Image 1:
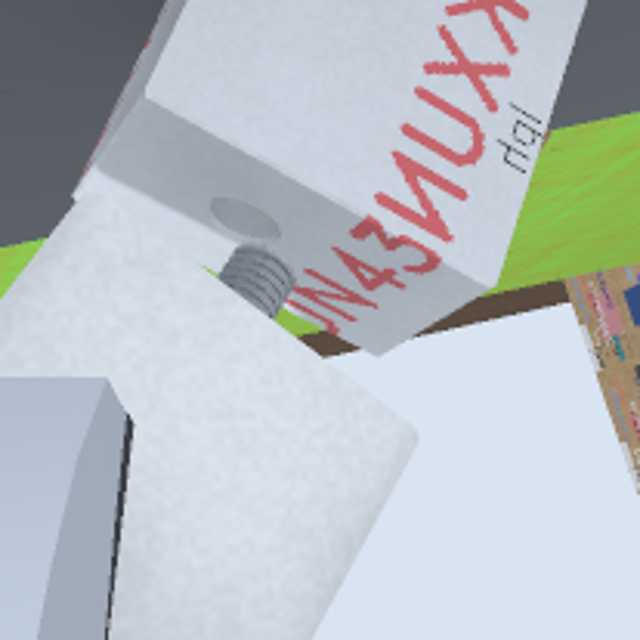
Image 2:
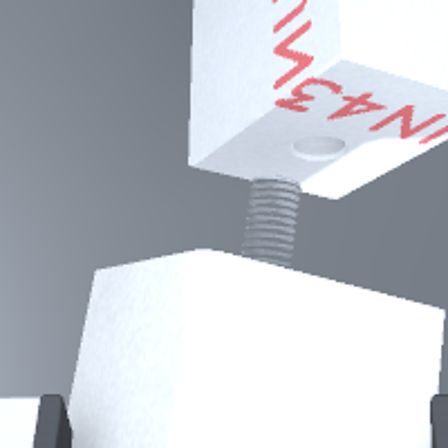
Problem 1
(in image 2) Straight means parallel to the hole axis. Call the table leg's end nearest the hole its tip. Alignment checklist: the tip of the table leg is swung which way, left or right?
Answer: right

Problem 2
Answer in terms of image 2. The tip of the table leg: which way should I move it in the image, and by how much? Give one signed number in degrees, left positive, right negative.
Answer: 9°

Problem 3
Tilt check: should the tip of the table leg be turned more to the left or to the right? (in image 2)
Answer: left

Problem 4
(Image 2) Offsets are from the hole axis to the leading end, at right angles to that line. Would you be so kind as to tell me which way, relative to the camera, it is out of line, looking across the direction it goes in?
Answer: Toward the camera

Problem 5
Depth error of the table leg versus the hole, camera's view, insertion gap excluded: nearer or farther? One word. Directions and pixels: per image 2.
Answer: nearer

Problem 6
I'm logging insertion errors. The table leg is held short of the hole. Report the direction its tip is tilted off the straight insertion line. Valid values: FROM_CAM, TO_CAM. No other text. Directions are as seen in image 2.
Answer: TO_CAM

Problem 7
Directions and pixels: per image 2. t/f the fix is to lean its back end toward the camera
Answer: true

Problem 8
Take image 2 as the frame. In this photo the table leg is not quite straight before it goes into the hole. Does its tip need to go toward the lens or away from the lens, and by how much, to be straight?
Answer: Away from the lens, 7°

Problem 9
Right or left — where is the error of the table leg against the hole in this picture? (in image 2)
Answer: Left

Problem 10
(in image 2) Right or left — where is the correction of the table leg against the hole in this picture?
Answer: Right
